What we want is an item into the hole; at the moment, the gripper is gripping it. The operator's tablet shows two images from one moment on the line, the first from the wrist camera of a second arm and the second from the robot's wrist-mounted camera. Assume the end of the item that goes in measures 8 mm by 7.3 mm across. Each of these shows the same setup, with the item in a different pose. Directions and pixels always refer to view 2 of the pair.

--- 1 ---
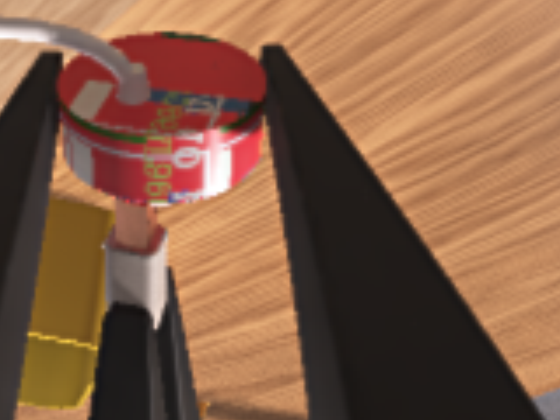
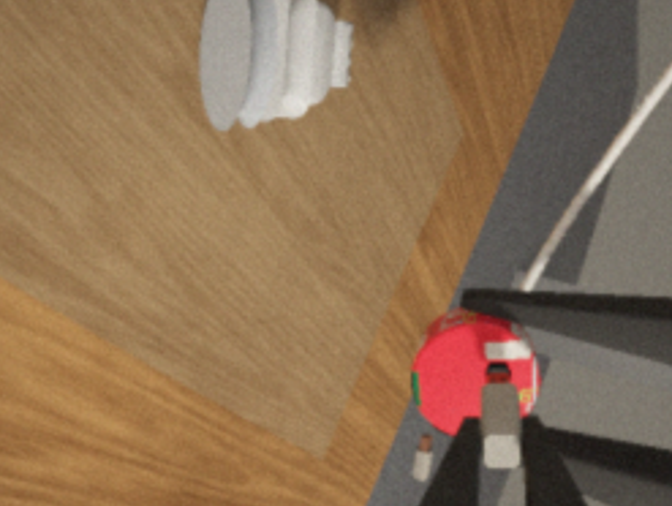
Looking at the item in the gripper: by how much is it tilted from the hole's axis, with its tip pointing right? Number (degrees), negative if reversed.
0
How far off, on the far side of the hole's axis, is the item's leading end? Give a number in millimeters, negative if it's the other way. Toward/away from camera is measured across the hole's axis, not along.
-0.1
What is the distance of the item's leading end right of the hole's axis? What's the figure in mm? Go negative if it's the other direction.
0.0
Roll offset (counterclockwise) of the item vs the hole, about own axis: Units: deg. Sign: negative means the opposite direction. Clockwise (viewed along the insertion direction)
0
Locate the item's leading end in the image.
(498, 382)

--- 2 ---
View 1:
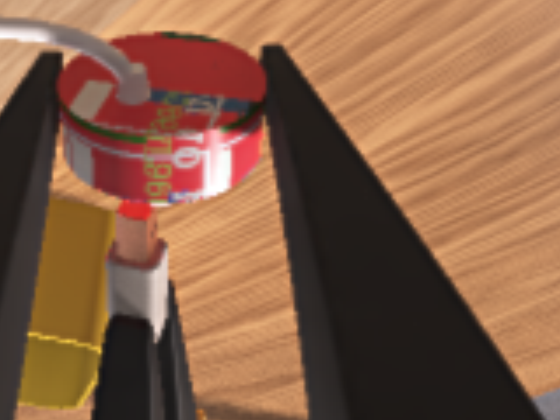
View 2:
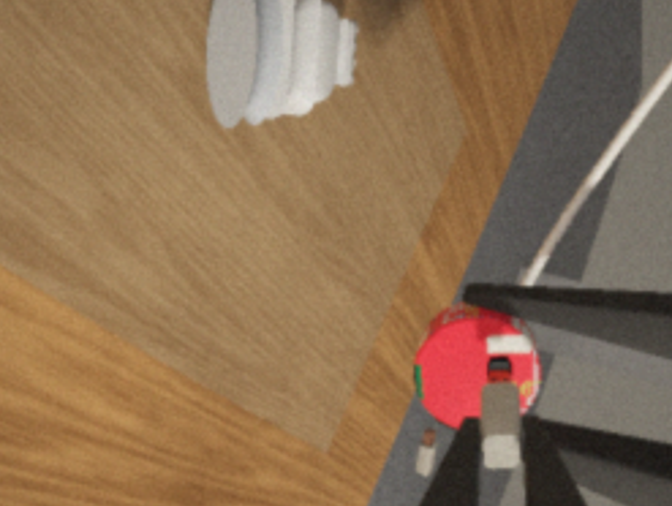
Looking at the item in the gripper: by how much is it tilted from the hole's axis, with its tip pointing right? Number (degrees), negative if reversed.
0
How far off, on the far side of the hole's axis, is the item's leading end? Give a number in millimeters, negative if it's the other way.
0.0
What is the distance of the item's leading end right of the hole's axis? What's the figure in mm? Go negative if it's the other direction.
0.0
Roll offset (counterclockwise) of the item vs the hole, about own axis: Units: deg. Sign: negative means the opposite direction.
0
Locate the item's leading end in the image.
(499, 382)

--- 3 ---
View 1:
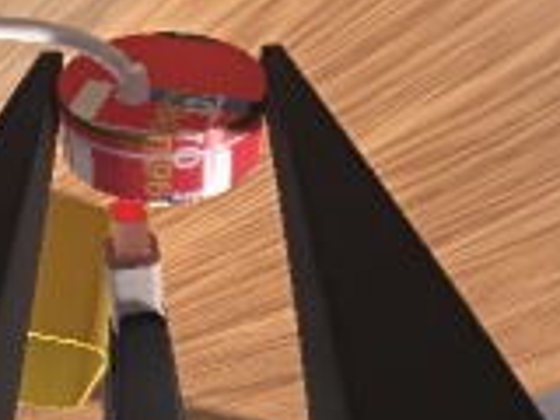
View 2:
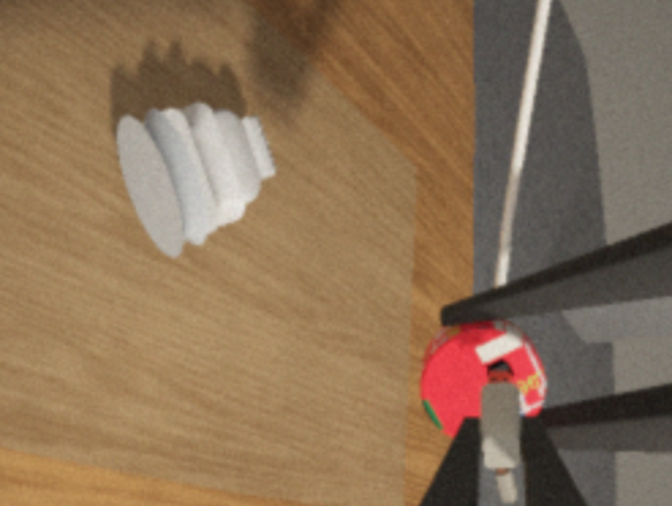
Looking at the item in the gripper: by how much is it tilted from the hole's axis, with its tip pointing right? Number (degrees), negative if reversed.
4
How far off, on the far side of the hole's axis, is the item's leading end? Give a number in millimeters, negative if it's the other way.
-1.7
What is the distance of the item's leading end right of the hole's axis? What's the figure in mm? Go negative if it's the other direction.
-0.5
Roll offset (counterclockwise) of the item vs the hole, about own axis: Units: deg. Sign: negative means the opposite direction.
-23
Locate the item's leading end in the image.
(499, 382)

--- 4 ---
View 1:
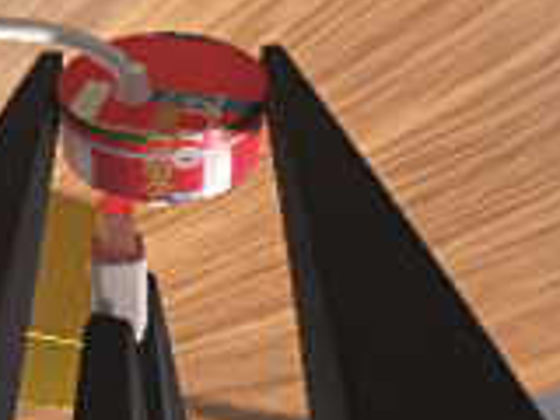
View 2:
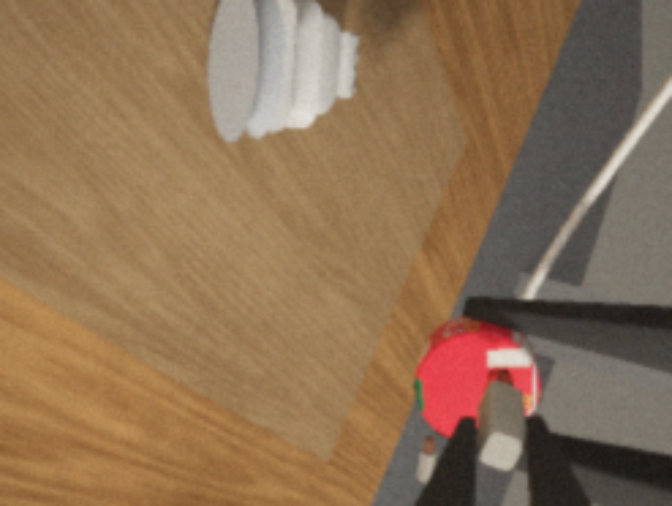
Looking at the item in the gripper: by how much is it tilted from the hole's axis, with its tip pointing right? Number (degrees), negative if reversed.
0
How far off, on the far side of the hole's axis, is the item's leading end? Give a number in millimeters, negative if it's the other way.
-4.5
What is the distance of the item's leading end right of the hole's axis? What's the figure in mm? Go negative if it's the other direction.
0.1
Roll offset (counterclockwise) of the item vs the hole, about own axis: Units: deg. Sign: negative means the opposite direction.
-24
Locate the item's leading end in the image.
(500, 382)

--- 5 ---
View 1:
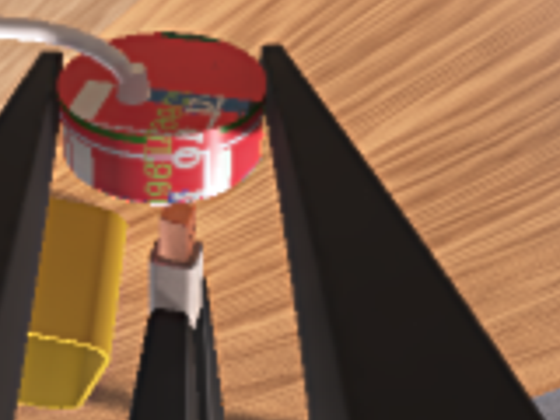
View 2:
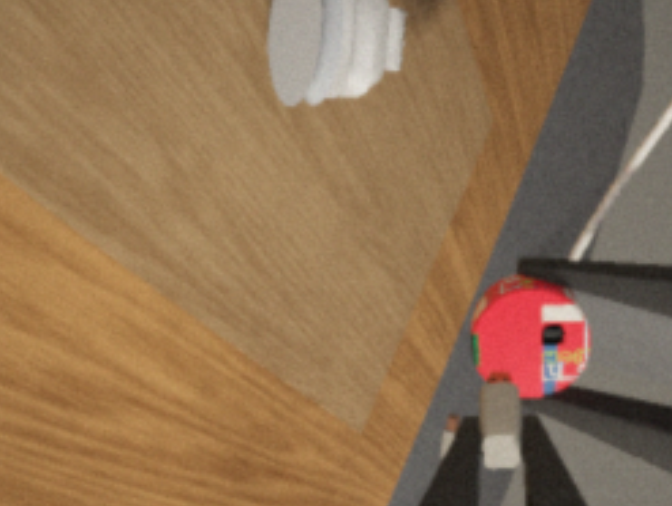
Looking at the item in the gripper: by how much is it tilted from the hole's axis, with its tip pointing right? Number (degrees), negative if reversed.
0
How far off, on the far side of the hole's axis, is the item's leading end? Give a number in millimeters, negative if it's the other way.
2.2
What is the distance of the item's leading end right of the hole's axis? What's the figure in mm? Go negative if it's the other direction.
-18.9
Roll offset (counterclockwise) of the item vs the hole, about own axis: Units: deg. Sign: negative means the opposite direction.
0
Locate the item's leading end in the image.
(499, 382)
